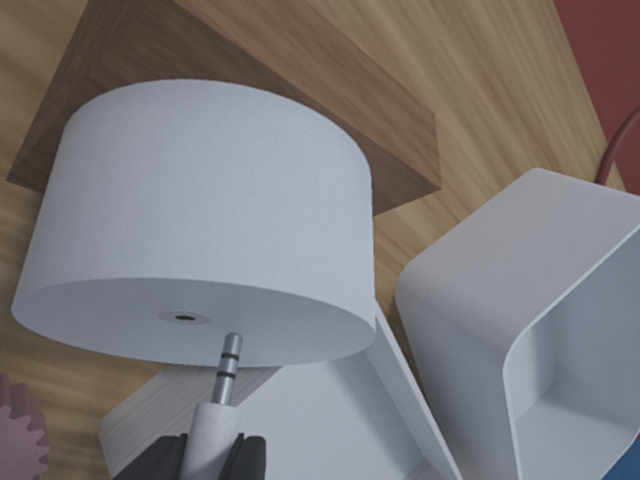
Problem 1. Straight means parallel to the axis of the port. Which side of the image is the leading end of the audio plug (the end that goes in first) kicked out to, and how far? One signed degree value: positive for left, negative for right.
-6.6°

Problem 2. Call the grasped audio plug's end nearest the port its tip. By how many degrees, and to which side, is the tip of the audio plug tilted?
6.6° to the right

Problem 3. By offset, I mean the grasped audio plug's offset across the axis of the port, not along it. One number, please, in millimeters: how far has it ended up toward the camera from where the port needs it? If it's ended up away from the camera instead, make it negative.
-3.3 mm

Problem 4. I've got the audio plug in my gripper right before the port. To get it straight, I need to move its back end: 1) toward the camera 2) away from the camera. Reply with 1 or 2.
2

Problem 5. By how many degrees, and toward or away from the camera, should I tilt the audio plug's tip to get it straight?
3.6 degrees, toward the camera.

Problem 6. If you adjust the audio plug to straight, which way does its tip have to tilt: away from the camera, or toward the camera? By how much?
Toward the camera, 3.6 degrees

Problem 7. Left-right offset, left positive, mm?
-9.7 mm
